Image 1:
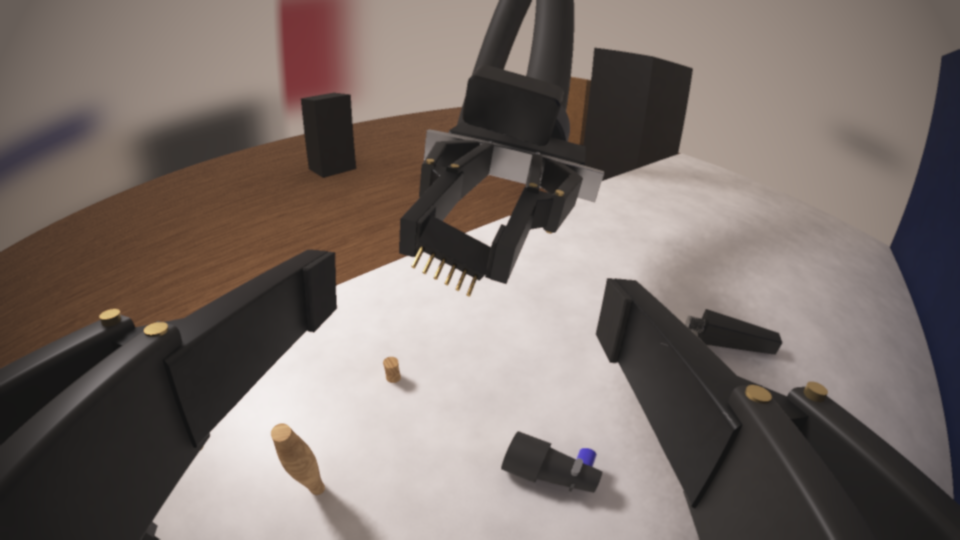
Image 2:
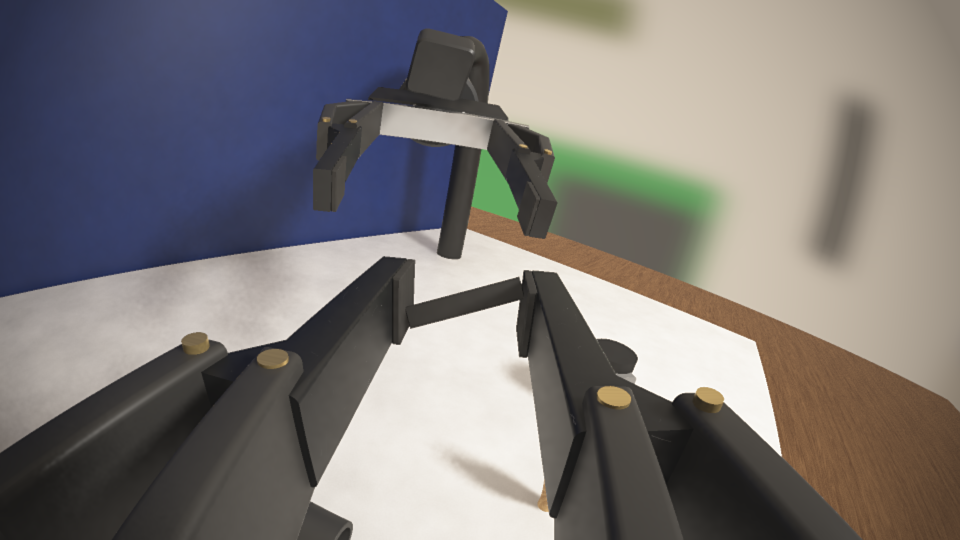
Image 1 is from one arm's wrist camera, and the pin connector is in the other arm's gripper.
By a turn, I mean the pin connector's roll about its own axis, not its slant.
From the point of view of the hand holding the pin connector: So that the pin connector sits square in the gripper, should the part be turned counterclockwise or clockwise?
Clockwise

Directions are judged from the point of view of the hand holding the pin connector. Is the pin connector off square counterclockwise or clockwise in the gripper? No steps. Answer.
Counterclockwise

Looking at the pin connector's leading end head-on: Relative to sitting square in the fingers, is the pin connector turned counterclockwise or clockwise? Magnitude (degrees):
Clockwise, 20.4°
